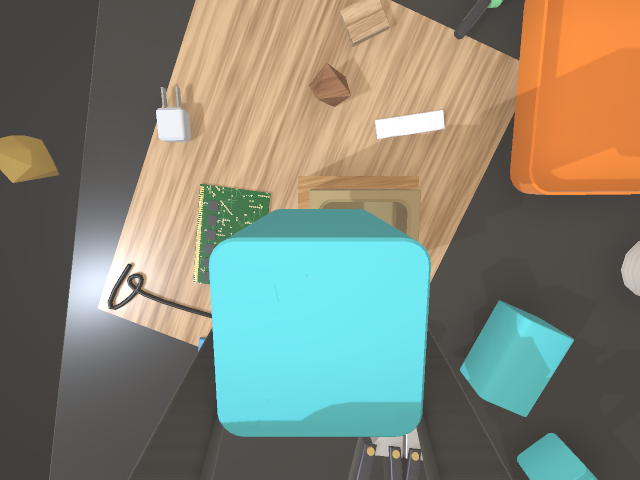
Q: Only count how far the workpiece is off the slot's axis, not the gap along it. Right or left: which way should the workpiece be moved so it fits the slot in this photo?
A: right
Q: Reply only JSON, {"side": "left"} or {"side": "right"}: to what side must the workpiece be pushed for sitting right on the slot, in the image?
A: {"side": "right"}
